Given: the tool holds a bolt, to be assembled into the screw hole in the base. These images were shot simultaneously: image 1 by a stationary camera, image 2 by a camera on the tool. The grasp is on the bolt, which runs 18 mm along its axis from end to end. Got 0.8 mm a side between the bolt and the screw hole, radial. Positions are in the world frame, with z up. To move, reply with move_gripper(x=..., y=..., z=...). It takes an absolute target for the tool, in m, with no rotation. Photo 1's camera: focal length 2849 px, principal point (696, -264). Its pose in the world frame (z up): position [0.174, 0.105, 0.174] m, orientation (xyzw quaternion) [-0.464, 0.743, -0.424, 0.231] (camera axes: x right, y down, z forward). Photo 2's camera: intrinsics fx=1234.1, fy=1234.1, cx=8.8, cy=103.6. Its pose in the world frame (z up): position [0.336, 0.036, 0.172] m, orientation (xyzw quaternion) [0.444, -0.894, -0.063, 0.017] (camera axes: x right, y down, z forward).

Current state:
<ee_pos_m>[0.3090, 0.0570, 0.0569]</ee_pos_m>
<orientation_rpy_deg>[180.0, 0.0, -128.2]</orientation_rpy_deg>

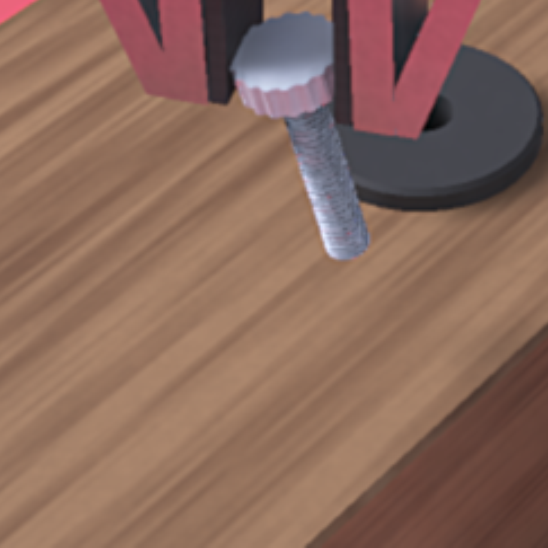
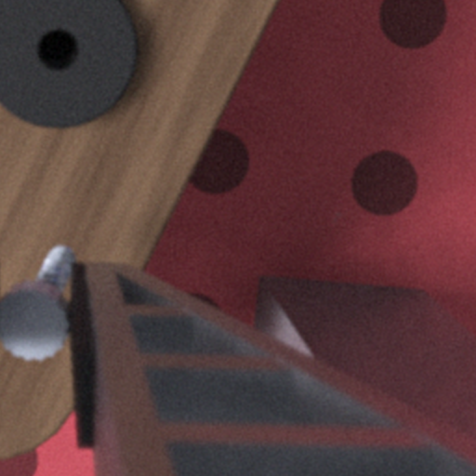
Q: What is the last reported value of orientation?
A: [180.0, 0.0, -128.2]
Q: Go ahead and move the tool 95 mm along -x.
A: move_gripper(x=0.2140, y=0.0570, z=0.0569)
